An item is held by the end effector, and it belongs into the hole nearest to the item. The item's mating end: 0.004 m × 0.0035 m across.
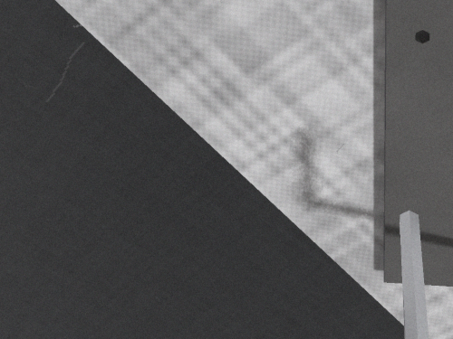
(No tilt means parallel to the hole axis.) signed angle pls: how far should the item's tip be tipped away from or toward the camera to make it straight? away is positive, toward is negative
-7°

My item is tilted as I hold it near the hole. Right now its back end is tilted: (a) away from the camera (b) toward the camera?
b

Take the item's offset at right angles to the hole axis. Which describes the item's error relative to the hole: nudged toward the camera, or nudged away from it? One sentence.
It's nudged away from the camera.

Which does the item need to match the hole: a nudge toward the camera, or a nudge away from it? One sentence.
It needs a nudge toward the camera.

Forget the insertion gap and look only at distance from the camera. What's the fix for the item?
Move it toward the camera.

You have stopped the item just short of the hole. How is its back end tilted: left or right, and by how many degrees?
Right, 4°

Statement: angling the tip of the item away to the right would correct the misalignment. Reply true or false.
true

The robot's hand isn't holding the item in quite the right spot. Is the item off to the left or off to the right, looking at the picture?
It's off to the left.

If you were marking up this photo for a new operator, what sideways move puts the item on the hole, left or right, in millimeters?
Right, 1.7 mm

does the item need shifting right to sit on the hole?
yes
